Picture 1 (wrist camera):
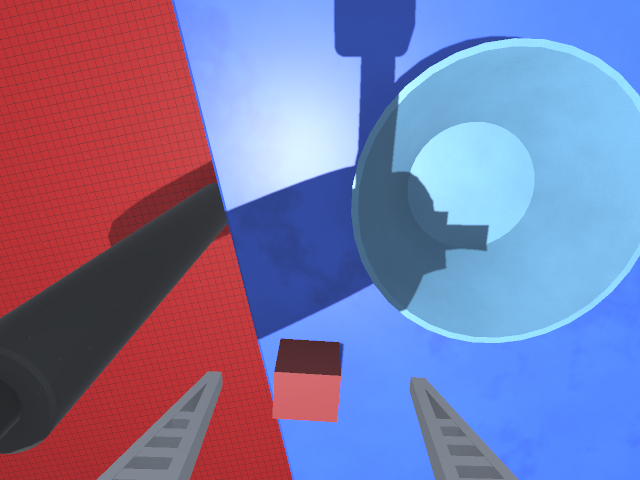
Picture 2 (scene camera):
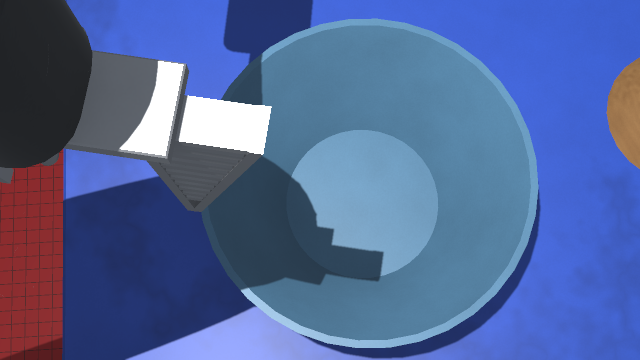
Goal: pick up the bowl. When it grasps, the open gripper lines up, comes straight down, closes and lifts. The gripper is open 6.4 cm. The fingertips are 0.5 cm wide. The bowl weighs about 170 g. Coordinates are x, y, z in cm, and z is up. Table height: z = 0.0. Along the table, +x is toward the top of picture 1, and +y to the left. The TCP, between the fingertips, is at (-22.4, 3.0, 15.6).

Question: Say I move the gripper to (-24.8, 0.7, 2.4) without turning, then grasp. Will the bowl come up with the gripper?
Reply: No.

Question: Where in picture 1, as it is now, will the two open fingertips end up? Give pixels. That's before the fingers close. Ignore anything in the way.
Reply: (305, 294) and (406, 297)

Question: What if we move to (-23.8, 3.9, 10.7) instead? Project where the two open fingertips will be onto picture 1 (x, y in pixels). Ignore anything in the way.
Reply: (227, 346) and (368, 350)

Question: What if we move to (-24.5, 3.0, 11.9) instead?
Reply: (244, 374) and (392, 378)

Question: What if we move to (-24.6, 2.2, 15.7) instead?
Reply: (247, 436) and (429, 441)

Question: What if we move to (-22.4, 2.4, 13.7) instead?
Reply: (248, 350) and (416, 354)

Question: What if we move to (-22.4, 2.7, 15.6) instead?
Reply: (231, 378) and (419, 383)

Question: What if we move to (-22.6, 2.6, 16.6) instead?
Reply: (228, 403) and (428, 409)

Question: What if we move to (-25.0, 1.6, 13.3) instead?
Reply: (274, 402) and (432, 407)

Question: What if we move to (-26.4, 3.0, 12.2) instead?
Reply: (244, 415) and (390, 420)
